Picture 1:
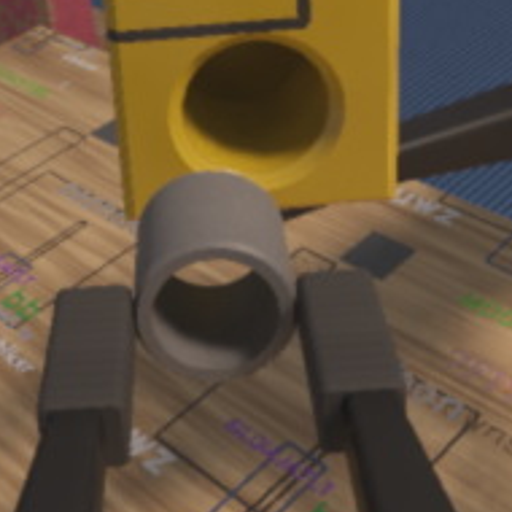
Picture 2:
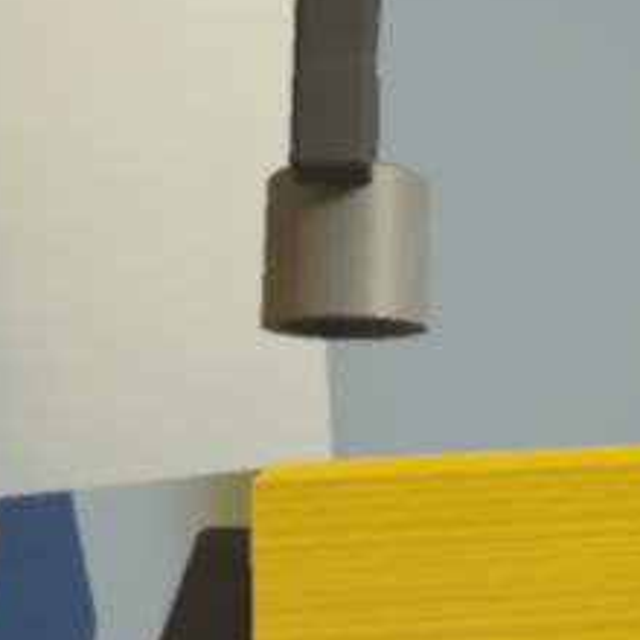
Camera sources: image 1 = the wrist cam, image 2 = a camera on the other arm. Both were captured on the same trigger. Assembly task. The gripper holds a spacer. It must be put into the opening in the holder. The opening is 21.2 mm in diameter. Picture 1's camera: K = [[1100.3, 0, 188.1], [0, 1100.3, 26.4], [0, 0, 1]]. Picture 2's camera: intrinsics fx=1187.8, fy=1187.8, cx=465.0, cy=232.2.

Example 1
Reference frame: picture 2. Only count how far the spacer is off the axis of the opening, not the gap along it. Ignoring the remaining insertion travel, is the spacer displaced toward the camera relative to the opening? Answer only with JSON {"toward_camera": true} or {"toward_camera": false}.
{"toward_camera": false}

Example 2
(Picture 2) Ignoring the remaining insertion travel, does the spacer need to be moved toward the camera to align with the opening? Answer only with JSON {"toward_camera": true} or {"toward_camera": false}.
{"toward_camera": true}

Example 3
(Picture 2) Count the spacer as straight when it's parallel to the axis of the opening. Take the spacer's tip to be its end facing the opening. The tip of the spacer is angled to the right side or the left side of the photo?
It is angled to the left side.

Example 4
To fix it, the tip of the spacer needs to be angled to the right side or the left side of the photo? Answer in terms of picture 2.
It needs to be angled to the right side.

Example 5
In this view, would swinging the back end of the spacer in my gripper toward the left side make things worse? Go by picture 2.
No

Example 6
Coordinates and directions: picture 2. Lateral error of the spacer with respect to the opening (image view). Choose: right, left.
Left

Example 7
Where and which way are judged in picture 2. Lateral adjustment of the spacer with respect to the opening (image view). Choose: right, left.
Right

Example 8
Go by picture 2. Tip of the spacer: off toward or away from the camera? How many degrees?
Toward, 2°

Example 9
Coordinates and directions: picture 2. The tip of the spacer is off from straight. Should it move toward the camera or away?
away
